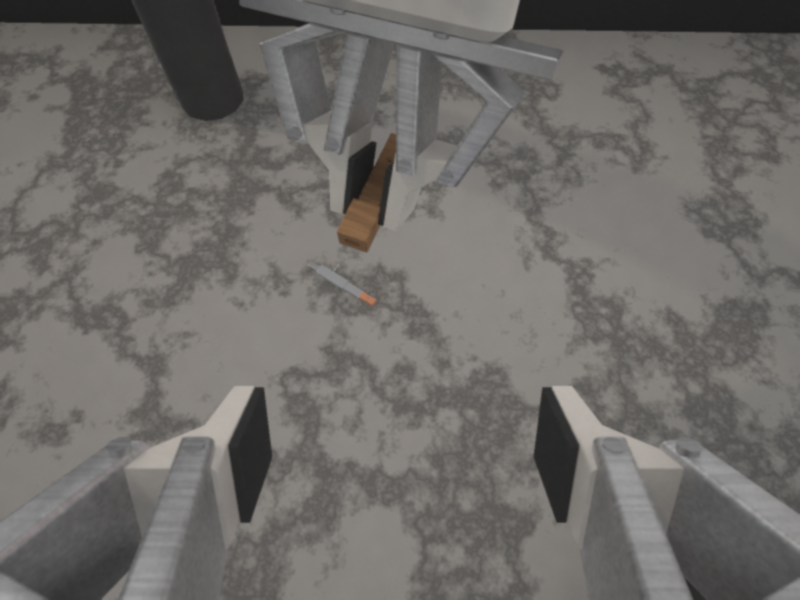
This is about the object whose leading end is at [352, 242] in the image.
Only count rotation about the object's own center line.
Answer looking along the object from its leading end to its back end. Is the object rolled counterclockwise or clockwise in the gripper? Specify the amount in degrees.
Clockwise, 1.9 deg
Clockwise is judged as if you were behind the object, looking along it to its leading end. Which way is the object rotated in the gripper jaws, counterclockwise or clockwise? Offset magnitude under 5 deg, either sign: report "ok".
ok
